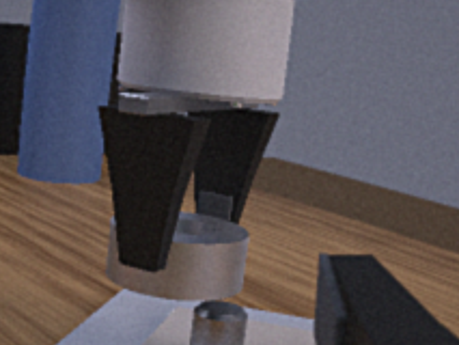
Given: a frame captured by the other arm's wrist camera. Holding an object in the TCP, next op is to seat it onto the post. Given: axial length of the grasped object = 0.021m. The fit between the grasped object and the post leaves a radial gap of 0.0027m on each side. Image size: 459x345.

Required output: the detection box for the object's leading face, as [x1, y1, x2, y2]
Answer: [106, 259, 242, 301]

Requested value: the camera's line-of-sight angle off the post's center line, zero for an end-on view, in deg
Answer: 72

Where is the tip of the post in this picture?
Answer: [221, 307]

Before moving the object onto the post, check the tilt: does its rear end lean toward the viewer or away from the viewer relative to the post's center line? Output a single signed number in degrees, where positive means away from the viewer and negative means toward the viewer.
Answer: 0

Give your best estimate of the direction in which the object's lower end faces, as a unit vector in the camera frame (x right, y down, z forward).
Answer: [-0.11, 0.97, 0.23]

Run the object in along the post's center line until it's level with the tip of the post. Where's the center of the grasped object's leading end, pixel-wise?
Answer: [172, 295]

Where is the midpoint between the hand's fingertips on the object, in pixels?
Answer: [181, 252]

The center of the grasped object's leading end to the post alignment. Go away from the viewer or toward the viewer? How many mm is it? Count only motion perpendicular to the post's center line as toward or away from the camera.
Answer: Unclear from this view: somewhere between 12 mm toward and 0 mm. I'd look again from closer, or from another side.

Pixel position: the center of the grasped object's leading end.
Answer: [174, 279]

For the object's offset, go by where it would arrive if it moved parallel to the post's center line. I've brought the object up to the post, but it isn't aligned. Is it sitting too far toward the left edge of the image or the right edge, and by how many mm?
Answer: The left edge, 19 mm

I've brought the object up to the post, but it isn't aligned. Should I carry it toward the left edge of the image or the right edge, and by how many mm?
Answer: The right edge, 19 mm

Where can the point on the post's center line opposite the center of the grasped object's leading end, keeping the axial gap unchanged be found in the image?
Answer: [223, 290]
